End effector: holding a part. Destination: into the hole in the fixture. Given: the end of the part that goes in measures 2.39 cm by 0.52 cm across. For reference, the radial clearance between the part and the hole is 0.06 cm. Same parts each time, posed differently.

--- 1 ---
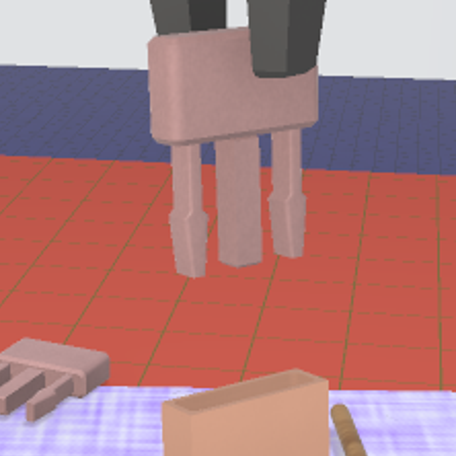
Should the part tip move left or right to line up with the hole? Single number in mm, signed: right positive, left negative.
0

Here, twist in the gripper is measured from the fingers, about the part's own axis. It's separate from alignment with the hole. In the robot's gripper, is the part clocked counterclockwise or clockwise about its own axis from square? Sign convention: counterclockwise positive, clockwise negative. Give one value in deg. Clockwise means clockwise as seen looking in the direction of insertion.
-19

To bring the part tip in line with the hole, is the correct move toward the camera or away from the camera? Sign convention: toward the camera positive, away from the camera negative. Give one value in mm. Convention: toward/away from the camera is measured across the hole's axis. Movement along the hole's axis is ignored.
0

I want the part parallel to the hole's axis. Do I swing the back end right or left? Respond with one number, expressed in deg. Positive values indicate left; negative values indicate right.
0

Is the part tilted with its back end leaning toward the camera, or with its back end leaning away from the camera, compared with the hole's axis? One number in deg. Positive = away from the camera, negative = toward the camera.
0

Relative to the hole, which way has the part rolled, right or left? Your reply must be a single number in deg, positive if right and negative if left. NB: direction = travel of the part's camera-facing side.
0
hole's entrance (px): [245, 390]
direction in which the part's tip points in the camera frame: [0.06, 0.95, 0.31]

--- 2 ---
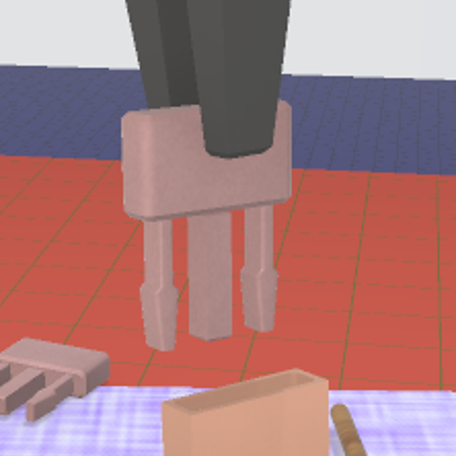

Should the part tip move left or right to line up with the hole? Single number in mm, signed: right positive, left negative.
5

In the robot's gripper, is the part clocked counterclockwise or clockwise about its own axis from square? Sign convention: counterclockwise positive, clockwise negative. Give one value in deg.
0

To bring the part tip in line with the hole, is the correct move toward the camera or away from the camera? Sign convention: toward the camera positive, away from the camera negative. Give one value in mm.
-3

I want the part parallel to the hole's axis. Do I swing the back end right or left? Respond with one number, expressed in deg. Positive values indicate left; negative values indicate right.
1

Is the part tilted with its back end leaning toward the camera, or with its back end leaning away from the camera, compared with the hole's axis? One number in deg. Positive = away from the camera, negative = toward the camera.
1

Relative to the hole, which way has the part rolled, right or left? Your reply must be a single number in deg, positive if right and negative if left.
0
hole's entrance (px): [245, 390]
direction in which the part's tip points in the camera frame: [0.03, 0.95, 0.30]
